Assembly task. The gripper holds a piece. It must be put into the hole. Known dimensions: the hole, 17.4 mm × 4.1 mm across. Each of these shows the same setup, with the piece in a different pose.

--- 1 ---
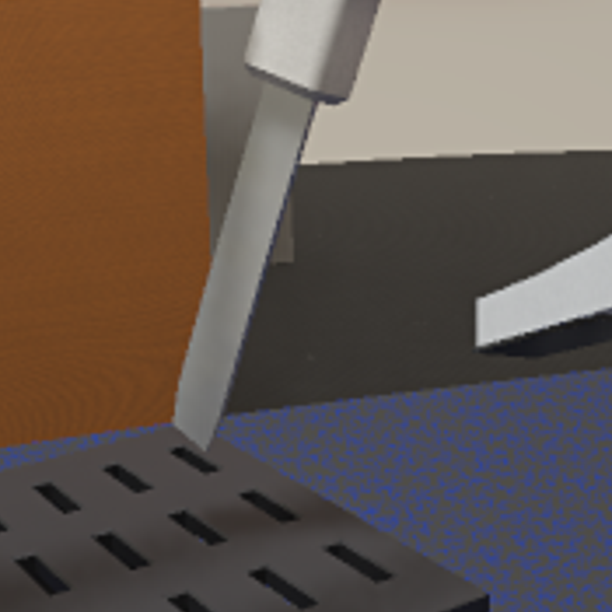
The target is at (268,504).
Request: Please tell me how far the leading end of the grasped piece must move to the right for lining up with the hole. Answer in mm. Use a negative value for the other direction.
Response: 14.4
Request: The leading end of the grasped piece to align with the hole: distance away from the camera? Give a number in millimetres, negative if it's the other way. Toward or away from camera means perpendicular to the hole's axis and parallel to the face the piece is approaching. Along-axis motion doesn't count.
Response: 7.8
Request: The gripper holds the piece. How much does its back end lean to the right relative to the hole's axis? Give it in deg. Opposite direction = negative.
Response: 18
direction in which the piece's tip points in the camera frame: [-0.29, 0.86, 0.42]

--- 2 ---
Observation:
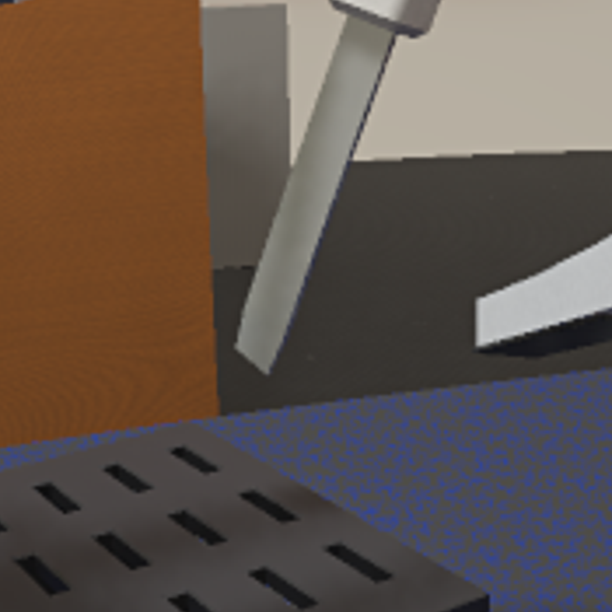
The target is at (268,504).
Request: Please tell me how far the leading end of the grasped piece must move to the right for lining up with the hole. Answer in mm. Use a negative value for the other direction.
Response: 2.0
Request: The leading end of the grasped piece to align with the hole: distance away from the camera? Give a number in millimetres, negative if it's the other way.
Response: 0.3
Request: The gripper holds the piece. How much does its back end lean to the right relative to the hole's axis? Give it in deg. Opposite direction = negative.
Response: 20
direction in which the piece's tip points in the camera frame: [-0.33, 0.85, 0.42]

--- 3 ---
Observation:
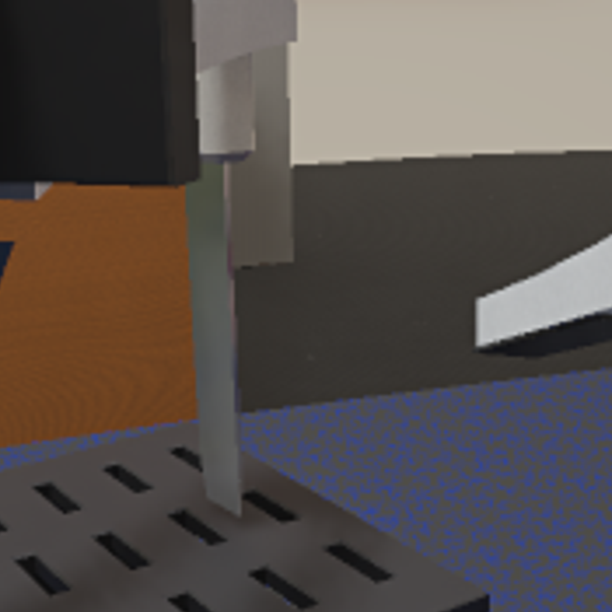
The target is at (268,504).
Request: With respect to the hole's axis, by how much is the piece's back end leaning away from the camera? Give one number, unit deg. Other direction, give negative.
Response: 3
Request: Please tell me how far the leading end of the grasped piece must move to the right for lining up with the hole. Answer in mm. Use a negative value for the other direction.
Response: 8.8
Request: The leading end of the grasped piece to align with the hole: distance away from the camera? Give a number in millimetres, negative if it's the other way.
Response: 5.0
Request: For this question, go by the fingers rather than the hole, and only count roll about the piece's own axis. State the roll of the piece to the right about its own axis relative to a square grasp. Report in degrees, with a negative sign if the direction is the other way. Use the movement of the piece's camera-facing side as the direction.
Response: -30
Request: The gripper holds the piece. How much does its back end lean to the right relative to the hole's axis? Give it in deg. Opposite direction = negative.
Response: 0
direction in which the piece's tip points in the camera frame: [0.03, 0.91, 0.41]

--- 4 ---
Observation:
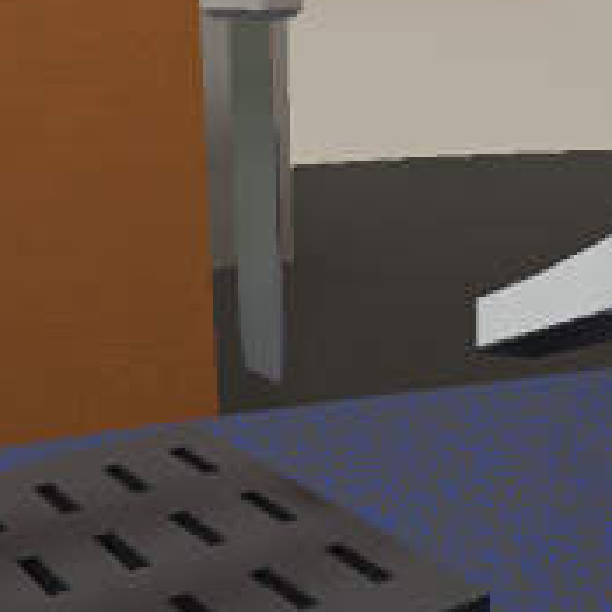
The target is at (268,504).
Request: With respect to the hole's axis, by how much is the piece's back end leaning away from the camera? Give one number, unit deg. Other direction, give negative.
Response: 0
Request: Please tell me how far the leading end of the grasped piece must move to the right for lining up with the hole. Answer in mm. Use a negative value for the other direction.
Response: 0.0
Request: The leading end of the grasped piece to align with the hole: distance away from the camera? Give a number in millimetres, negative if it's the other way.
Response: 0.0
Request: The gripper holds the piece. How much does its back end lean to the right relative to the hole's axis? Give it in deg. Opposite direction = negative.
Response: 0
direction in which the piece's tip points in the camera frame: [0.02, 0.89, 0.45]

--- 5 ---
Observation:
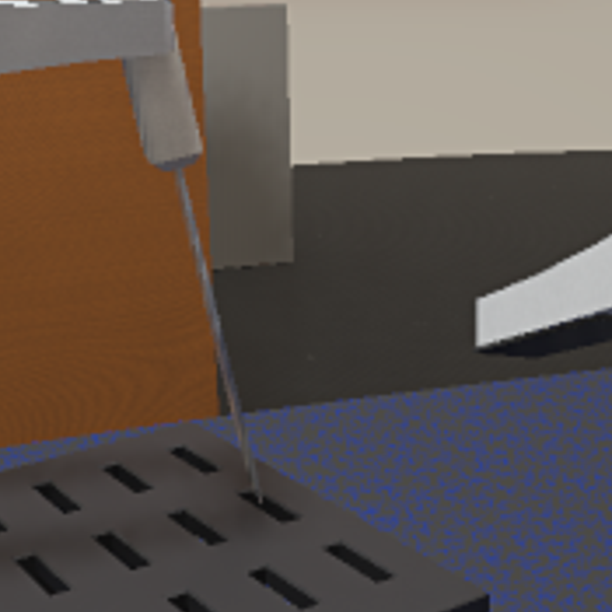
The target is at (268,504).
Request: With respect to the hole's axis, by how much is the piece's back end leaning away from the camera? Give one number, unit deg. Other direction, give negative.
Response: 2
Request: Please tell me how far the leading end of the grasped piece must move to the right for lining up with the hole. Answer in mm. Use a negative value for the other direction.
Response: 2.2
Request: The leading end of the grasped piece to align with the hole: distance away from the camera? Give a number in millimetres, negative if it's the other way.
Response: -1.1
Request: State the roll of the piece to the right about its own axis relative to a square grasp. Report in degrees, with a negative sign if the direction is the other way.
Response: 0
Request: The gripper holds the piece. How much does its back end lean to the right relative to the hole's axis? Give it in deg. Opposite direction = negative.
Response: -11
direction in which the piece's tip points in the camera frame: [0.20, 0.88, 0.42]

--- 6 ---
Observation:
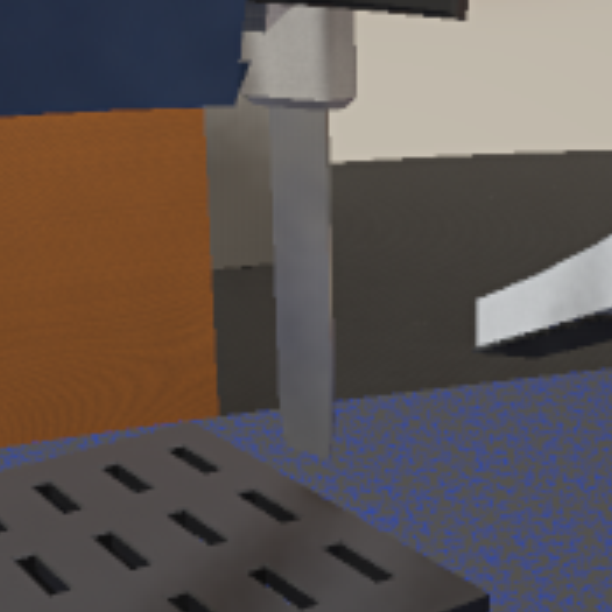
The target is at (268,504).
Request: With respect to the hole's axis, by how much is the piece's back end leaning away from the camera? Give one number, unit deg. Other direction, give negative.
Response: 0
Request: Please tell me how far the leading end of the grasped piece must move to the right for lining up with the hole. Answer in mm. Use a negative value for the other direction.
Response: -8.1
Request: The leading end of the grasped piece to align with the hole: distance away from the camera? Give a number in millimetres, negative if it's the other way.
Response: 0.4
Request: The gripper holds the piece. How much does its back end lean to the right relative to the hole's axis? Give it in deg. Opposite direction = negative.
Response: 0
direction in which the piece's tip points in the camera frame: [0.02, 0.90, 0.44]

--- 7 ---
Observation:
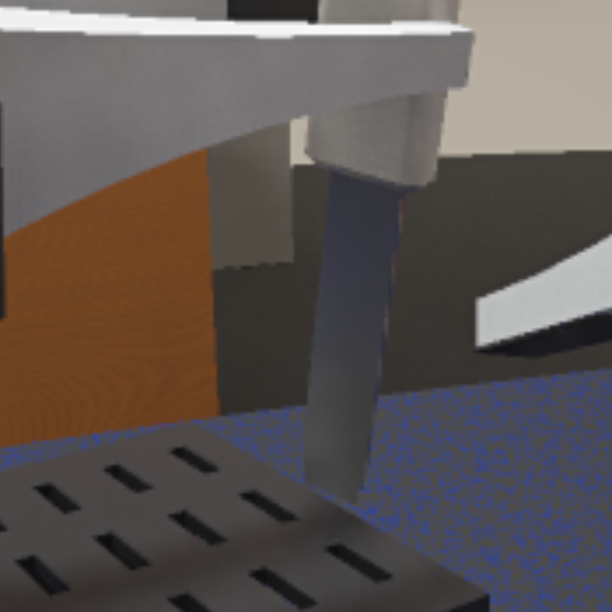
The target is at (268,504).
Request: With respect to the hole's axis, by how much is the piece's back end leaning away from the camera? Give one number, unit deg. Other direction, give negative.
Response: -10
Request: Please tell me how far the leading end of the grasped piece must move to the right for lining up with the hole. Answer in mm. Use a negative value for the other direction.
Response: -12.5
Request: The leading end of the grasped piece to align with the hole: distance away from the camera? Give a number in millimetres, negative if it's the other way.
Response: -1.7
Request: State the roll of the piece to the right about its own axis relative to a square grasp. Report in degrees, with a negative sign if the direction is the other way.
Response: 23
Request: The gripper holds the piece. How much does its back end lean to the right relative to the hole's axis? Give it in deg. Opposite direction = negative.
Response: 6
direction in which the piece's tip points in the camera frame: [-0.10, 0.80, 0.60]
